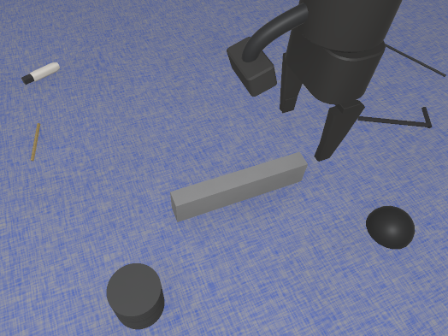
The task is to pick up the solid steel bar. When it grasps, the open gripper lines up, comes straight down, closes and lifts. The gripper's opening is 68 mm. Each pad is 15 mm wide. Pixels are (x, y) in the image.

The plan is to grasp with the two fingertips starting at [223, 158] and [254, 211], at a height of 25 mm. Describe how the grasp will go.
It's held firmly, and lifts cleanly.
